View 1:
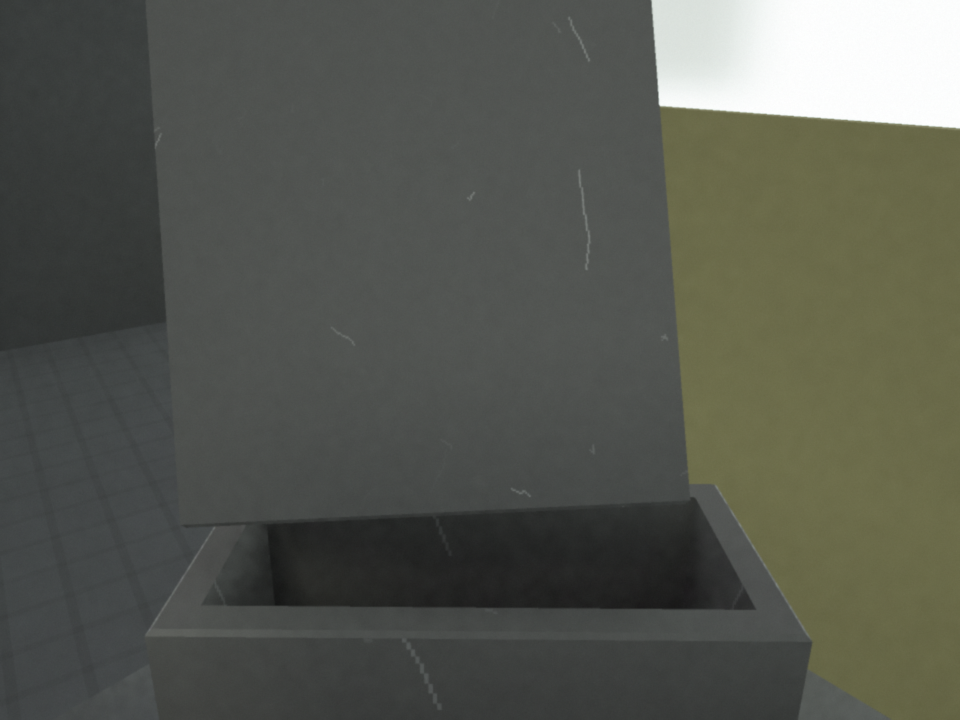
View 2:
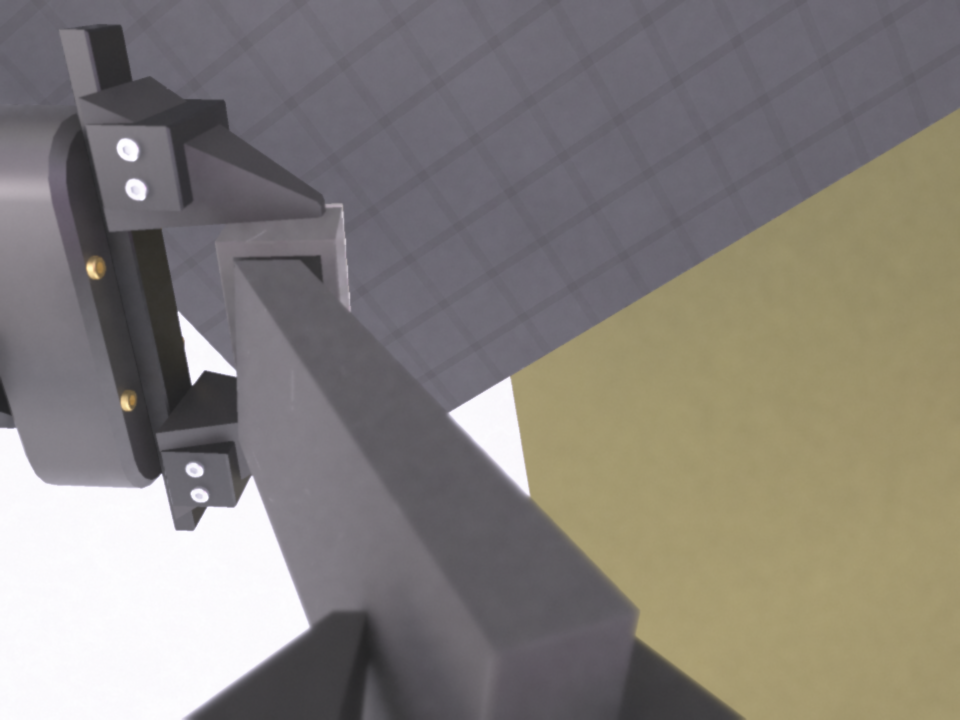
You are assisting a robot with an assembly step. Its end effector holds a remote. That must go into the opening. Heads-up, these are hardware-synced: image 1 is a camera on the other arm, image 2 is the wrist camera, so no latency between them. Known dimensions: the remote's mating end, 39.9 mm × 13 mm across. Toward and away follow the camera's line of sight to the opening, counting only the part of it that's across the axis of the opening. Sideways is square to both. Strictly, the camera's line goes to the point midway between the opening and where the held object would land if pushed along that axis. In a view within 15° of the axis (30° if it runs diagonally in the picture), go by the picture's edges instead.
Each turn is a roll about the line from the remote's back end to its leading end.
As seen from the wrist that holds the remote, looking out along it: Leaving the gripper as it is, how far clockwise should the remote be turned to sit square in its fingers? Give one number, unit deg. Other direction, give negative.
-5.1
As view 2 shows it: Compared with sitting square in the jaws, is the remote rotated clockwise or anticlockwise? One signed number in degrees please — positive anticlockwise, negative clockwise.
-5.1
